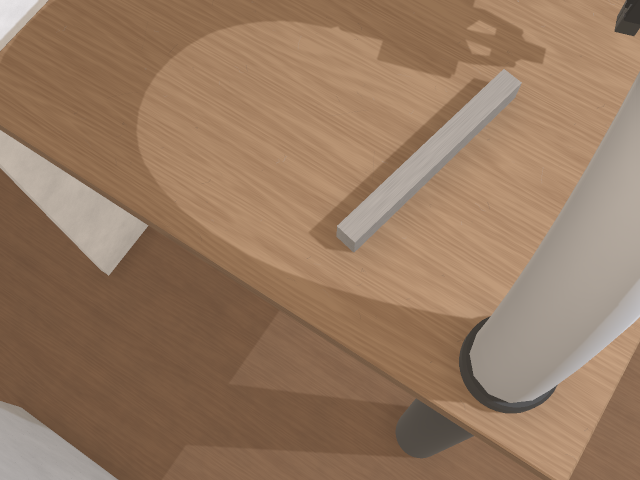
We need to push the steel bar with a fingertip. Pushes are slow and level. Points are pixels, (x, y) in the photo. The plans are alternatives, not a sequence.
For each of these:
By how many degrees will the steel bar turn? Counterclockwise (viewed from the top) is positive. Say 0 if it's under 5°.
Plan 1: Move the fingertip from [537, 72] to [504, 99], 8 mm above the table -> 0
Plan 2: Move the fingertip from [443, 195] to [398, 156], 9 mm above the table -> -23
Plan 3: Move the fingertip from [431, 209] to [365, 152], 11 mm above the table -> -33
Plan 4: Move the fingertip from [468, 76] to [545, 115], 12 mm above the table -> -25
